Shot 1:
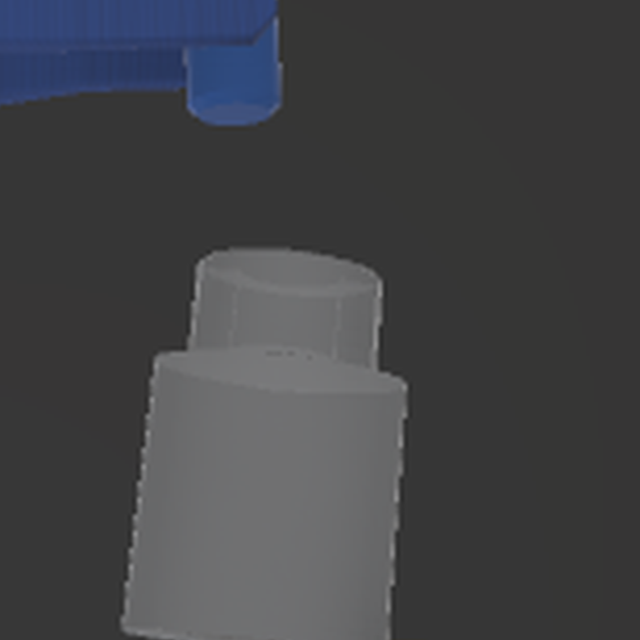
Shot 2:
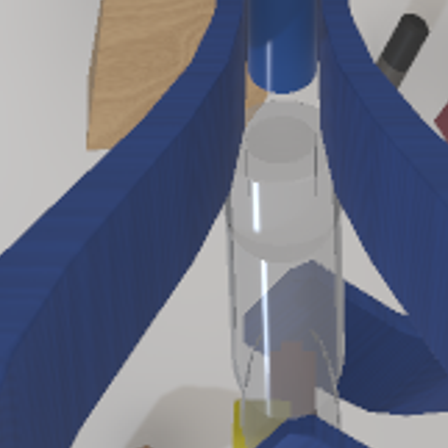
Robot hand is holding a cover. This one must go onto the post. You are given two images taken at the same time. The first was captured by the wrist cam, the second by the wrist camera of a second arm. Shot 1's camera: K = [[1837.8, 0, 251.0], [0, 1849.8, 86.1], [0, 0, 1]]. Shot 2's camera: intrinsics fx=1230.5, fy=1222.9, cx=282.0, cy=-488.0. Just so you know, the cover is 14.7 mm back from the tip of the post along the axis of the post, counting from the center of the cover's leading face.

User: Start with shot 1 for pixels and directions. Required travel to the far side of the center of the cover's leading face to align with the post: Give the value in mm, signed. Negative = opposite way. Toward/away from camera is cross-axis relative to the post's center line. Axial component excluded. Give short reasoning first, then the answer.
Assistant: Shot 1: leading end at (290, 273), post at (234, 114)
Shot 2: leading end at (280, 139), post at (282, 73)
Let g be the gap along the axis, d the offset away from shot 1's camera, and s the offset to the right in shot 1
s ≈ 4.4 mm
In shot 1 it looks 14.1 mm out along the axis: 0.95 g + 0.3 d = 14.1
In shot 2 it looks -0.2 mm across the axis (right is positive): -1.0 d + 0.03 s = -0.2
Solving: g = 14.7 mm, d = 0.3 mm
Answer: -0.3

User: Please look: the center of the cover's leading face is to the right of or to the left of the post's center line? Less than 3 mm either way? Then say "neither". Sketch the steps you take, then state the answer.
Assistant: Leading end at (290, 273), post at (234, 114)
Gap along the axis ≈ 14.7 mm
Pushed straight on, it lands at (282, 113)
Its miss has a component of 48.1 px right
Scale that way ≈ 11.0 px/mm
Offset = 48.1 / 11.0 = 4.4 mm
Answer: right

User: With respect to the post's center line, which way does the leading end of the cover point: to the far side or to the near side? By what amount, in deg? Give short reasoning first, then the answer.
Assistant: If it were straight, the cover would be seen about 77° from end-on
It's seen about 75° from end-on
Its rear end leans 77 - 75 = 2° to the near side, so its leading end points to the far side
Answer: far side, 2 degrees
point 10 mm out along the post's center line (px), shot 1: (238, 222)
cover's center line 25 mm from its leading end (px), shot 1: (261, 564)
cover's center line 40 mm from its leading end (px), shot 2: (289, 400)
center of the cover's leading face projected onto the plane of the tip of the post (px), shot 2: (280, 48)
